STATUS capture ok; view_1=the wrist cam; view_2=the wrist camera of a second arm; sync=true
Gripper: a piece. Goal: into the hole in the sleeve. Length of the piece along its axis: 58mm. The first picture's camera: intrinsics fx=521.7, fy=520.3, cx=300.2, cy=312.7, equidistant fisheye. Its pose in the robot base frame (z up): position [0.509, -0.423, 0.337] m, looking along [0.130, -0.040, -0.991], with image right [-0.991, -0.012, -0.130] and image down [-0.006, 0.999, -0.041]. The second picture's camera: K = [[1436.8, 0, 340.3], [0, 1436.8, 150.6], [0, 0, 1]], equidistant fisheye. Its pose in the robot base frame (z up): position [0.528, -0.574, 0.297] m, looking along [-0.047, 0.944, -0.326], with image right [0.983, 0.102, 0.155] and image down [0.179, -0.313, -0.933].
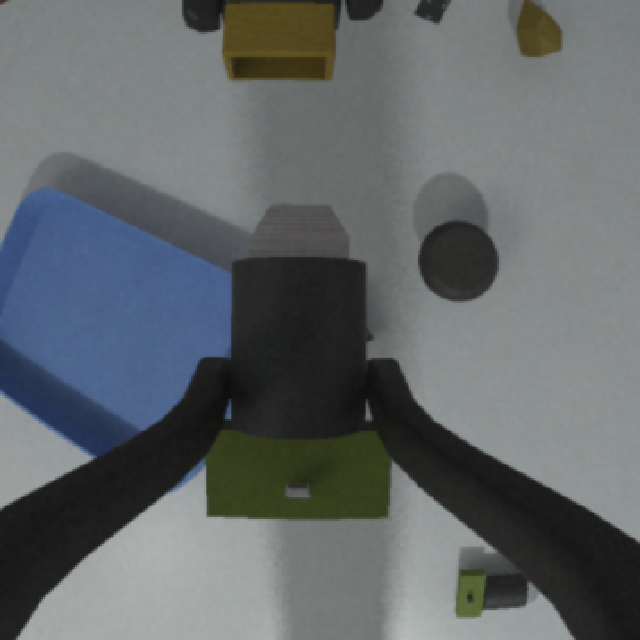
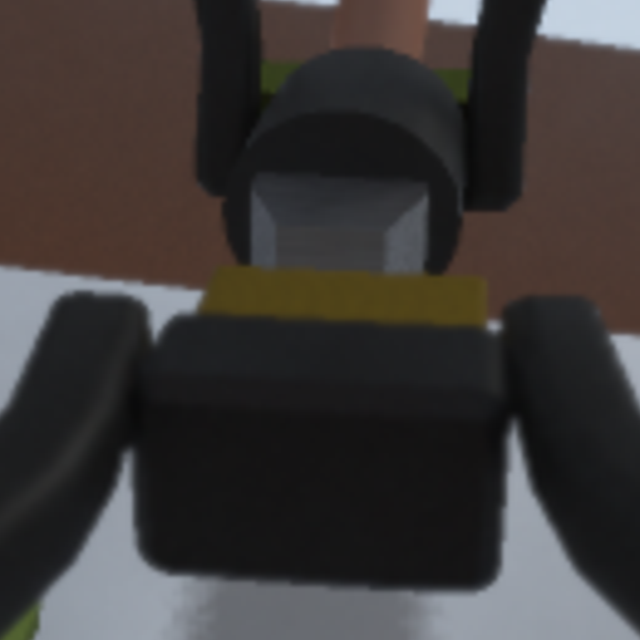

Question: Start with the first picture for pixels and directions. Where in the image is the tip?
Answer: (300, 207)
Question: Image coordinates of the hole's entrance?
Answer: (279, 67)
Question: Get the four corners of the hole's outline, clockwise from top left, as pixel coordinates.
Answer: (229, 57), (327, 57), (324, 79), (234, 78)
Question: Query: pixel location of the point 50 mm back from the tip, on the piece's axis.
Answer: (298, 472)
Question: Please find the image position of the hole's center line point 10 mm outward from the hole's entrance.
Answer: (278, 113)
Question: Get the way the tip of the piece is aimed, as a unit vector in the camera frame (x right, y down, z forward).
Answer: [0.01, -1.00, 0.01]
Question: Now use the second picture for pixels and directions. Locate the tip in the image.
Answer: (330, 254)
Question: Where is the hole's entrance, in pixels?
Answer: (349, 342)
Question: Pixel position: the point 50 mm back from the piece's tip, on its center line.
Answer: (370, 117)
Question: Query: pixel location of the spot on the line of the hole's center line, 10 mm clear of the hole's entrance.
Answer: (360, 293)
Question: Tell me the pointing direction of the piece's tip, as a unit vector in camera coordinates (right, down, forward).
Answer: [-0.10, 0.29, -0.95]
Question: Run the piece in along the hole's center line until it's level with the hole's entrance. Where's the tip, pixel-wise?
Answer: (293, 378)
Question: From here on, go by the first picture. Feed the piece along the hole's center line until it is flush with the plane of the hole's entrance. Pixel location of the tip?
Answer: (301, 75)
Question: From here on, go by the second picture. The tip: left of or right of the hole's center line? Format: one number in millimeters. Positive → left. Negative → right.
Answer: 3
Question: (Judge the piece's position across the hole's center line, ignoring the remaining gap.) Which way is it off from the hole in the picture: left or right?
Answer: Left
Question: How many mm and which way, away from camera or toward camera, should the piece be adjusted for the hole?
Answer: 4 mm toward the camera.
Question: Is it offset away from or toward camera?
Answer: Away
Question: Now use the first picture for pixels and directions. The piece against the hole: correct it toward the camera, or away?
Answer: toward the camera
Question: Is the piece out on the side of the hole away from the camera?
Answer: Yes
